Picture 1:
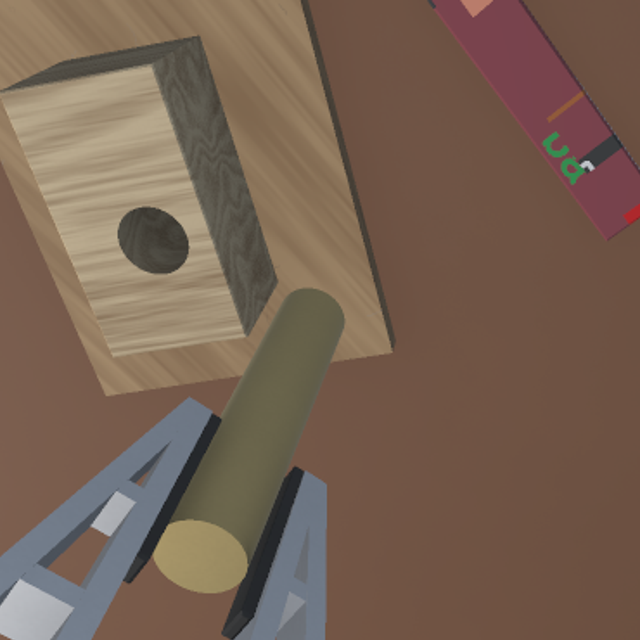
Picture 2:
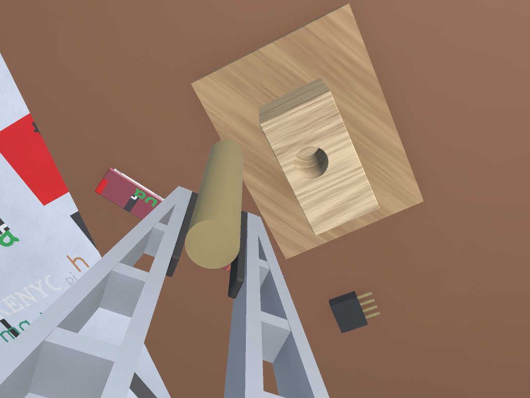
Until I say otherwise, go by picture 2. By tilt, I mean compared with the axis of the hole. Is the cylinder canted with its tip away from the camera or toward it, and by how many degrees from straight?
Tip away from the camera, 2.2°

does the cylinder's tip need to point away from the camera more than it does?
no

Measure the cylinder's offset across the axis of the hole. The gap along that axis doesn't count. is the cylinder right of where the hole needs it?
no

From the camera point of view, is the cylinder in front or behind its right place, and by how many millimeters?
In front, 7.6 mm
